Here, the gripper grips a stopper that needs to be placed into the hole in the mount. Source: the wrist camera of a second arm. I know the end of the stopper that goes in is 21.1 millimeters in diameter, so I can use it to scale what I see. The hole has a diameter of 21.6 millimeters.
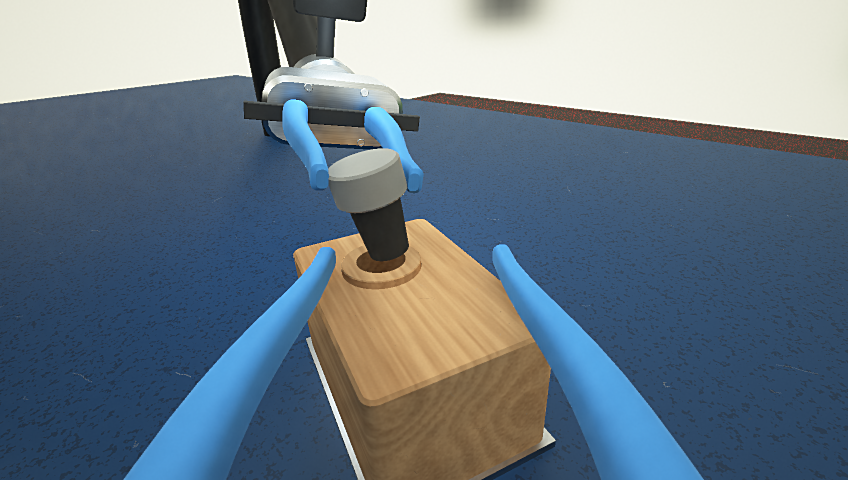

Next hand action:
Swing the stopper's top 11° right, pivoting on its lower end. Shift the stopper 0.004 m left and 0.001 m away from the camera. Then push it straight in.
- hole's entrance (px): (381, 259)
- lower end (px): (389, 249)
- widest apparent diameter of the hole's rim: 49 px
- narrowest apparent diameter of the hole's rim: 24 px
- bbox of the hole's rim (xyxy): [356, 248, 405, 272]
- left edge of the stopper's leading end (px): (369, 255)
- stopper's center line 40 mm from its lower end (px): (361, 163)
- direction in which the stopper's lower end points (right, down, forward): [0.23, 0.84, 0.49]
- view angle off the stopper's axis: 61°
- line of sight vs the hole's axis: 60°
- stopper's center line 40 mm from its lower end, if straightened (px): (380, 159)
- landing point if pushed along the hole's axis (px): (390, 259)
